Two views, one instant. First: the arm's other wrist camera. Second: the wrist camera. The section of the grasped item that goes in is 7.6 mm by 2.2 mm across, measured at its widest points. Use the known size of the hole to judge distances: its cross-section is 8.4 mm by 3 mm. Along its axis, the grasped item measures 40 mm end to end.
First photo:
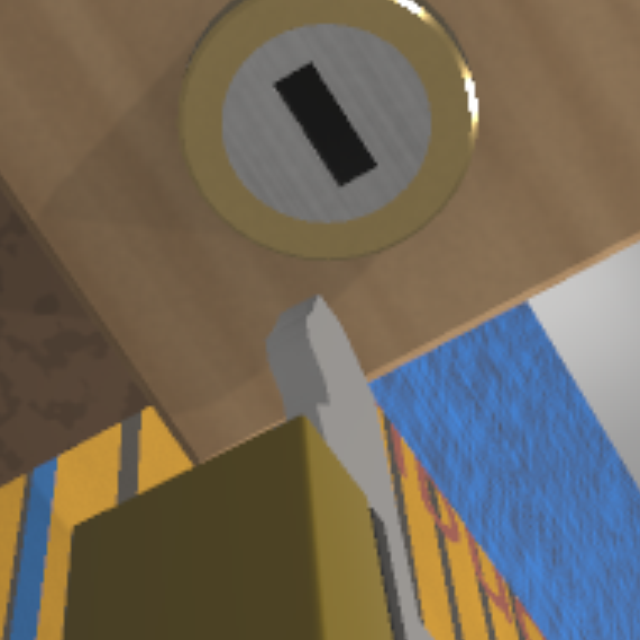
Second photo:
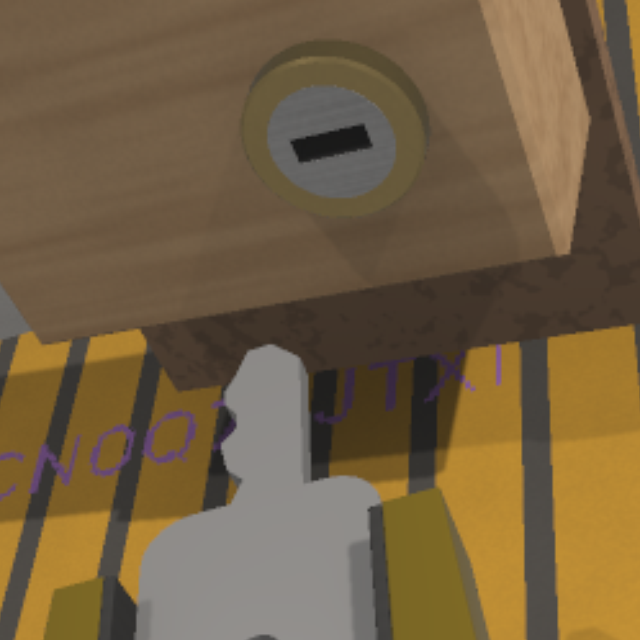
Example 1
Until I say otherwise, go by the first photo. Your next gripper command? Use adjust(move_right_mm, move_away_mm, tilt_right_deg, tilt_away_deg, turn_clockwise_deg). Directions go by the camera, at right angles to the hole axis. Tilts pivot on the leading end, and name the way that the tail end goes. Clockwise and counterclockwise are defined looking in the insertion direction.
adjust(0.3, 0.1, -7, -12, -1)
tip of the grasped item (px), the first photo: (310,319)
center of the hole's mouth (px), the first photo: (325,125)
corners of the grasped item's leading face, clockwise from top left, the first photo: (280,313), (318,293), (341,325), (303,344)
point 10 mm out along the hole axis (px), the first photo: (323,177)
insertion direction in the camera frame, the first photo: [0.14, -0.36, 0.92]
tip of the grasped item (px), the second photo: (264,356)
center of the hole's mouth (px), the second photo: (331,143)
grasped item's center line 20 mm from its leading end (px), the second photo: (264,514)
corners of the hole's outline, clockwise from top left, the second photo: (289,140), (363,123), (373,147), (299,163)
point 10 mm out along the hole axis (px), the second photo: (311,206)
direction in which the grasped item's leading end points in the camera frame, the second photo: [0.00, -0.78, 0.63]
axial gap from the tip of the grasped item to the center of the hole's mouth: 31.0 mm
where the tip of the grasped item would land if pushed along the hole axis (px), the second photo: (329,145)
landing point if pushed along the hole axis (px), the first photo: (321,123)

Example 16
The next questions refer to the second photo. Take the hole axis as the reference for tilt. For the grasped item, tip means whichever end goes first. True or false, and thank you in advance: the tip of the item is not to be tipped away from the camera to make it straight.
True
